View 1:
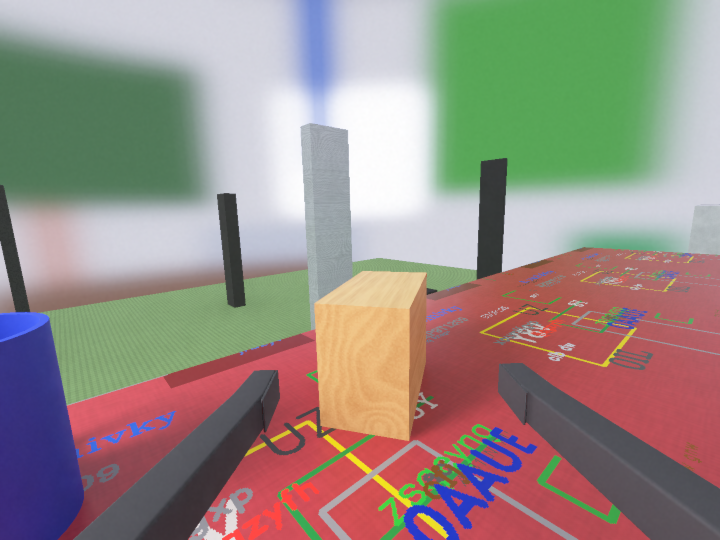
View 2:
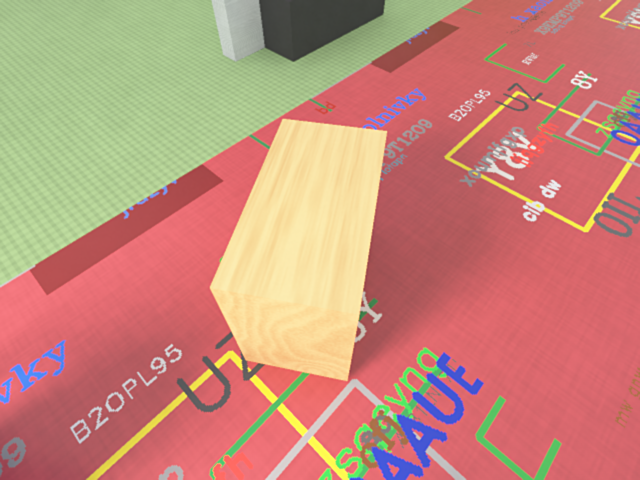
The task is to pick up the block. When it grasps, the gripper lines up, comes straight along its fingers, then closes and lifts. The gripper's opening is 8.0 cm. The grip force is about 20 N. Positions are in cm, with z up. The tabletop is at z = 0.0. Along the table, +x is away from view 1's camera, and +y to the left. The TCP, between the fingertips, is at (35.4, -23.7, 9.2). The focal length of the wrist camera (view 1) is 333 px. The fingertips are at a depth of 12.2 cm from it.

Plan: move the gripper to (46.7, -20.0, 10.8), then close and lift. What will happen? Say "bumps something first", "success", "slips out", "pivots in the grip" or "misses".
misses

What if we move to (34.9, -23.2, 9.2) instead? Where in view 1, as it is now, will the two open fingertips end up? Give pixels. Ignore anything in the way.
(262, 391) and (490, 384)

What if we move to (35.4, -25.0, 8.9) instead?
(315, 391) and (533, 385)

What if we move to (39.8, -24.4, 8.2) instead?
(315, 357) and (475, 353)

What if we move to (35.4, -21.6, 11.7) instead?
(213, 321) and (440, 315)
